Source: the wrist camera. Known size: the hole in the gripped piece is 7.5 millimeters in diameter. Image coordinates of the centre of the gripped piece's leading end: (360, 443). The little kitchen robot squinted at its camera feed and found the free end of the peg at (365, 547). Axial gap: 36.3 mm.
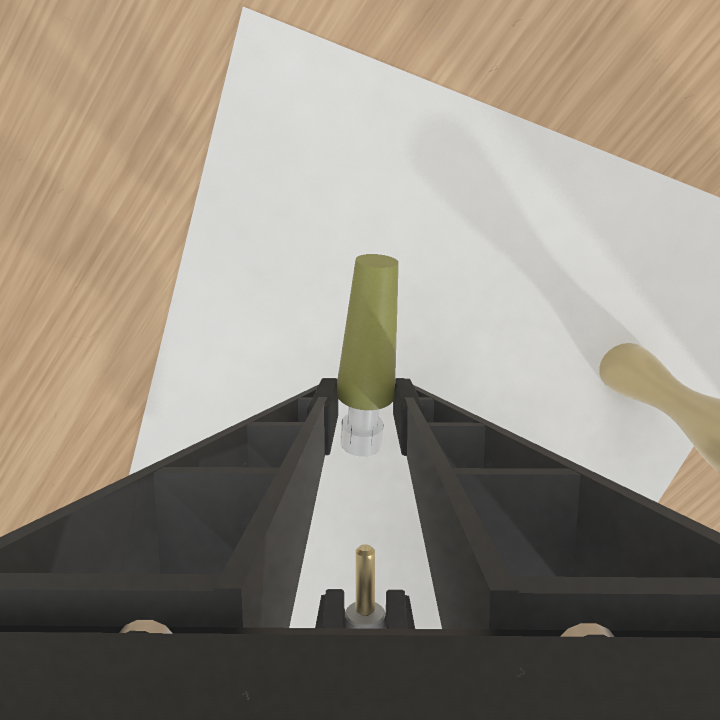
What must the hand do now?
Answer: Tilt the gripped piece's tail end 4 degrees left and 21 degrees away from the camera, pivoting on its leading end. Shift the gripped piece 1.6 mm right and 5.1 mm towards the camera. Then guide it straight on.
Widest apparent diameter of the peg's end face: 13 px
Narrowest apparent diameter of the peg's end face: 7 px
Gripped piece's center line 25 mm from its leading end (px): (366, 383)
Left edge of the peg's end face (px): (358, 547)
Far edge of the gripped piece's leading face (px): (361, 430)
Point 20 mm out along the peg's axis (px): (365, 493)
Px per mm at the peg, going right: 2.9
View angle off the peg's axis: 60 degrees
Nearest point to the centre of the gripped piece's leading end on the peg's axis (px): (365, 448)
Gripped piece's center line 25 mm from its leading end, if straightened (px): (360, 373)
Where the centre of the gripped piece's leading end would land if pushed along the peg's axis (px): (360, 540)
